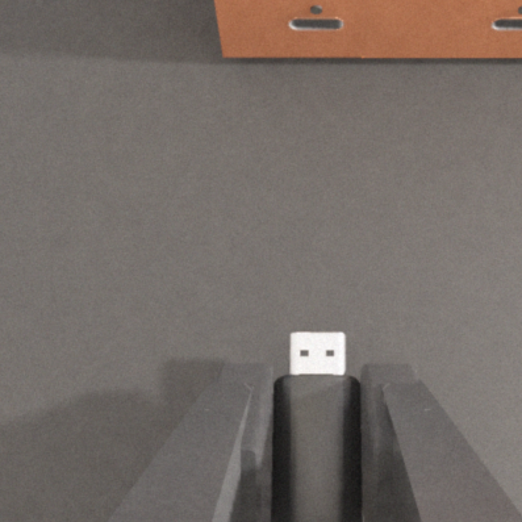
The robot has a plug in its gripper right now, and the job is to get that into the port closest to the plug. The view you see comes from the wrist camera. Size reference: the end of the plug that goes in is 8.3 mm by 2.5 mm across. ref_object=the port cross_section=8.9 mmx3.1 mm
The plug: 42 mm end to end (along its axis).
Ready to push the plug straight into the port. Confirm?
Yes. It's lined up and straight, so guide it straight in.

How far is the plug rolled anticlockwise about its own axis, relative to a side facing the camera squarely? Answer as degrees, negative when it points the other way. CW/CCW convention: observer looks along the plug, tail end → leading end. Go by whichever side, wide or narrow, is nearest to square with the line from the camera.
0

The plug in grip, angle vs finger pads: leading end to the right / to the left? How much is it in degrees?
0°
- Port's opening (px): (316, 24)
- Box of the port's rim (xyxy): [289, 18, 342, 29]
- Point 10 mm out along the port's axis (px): (316, 76)
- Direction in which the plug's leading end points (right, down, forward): [0.00, -0.92, 0.38]

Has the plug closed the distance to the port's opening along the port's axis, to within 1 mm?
No
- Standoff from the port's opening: 53.3 mm
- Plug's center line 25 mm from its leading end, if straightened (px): (316, 509)
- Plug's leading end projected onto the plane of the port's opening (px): (317, 24)
